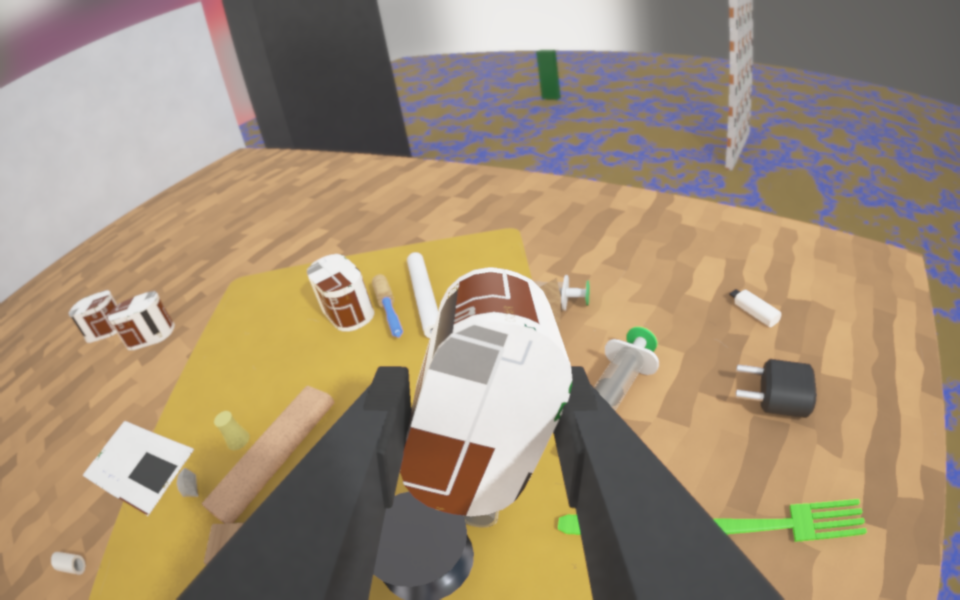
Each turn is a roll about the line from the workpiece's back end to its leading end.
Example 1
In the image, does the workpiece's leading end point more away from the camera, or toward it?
away
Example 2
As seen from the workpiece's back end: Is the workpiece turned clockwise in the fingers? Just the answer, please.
yes
